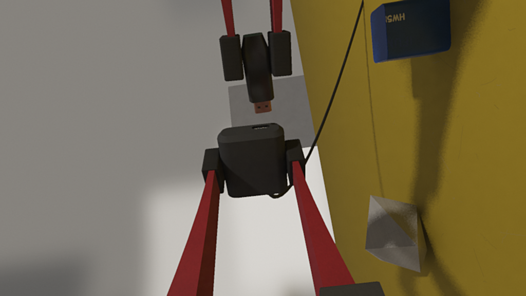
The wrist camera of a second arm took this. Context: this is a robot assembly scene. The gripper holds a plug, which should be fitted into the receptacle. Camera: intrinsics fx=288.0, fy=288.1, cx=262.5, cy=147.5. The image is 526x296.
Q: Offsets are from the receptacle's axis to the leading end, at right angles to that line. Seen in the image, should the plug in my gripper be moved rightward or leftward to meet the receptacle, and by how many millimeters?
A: Leftward, 2.2 mm
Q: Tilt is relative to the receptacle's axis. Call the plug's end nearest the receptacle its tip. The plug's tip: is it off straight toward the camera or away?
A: Away, by 5°.
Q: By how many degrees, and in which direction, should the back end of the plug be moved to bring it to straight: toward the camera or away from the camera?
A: 5°, away from the camera
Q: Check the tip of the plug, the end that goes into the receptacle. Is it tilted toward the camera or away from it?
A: Away from it
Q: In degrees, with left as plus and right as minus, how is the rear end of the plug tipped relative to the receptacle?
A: +2°
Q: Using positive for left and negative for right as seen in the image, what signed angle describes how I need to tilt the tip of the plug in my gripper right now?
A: 2°
